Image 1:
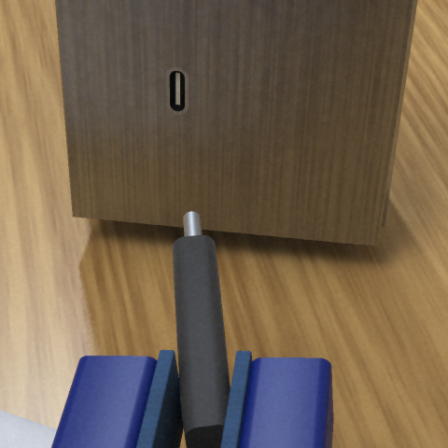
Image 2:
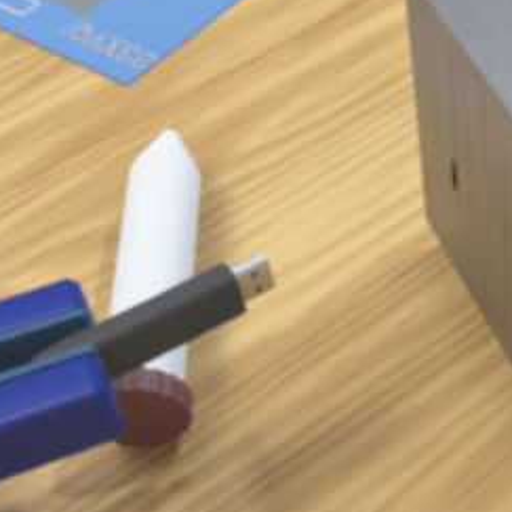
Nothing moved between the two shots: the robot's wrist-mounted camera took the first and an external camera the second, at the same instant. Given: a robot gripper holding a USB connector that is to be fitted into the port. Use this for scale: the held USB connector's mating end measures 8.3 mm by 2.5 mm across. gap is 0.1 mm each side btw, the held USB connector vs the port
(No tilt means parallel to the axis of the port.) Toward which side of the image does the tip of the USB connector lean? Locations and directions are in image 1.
Left

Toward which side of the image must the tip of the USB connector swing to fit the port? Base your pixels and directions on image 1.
Right

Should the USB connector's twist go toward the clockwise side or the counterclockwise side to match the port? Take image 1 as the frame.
clockwise

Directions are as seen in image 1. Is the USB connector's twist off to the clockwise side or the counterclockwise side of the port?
counterclockwise
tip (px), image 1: [193, 232]
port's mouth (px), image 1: [177, 91]
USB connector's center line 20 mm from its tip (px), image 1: [200, 320]
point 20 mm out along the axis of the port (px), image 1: [158, 151]
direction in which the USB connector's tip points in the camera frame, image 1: [-0.18, -0.64, 0.74]
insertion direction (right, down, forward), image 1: [0.01, -0.64, 0.77]
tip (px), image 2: [269, 270]
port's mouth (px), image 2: [454, 176]
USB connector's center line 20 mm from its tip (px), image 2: [171, 319]
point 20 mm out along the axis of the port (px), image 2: [361, 206]
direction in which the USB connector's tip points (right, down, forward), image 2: [0.83, -0.46, 0.33]
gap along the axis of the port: 41.5 mm
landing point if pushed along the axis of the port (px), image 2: [472, 202]
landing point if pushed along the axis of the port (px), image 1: [226, 93]
